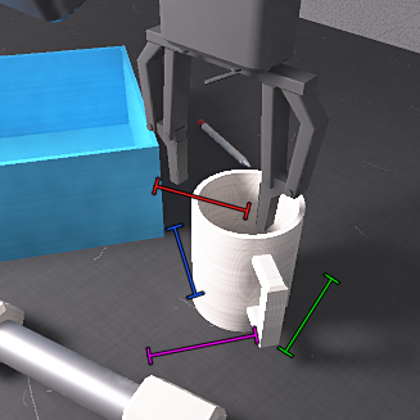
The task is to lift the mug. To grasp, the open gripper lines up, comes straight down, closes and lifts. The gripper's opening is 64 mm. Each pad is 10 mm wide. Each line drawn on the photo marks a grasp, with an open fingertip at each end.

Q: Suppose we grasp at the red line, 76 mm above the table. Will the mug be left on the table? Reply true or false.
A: false
